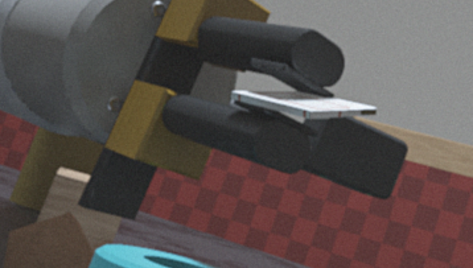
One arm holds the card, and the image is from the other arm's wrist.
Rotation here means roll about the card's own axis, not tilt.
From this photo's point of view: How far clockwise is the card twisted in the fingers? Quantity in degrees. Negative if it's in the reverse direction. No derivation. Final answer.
-23
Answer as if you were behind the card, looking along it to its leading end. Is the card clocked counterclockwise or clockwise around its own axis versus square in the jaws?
clockwise
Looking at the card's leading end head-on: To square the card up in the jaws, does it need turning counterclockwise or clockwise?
clockwise
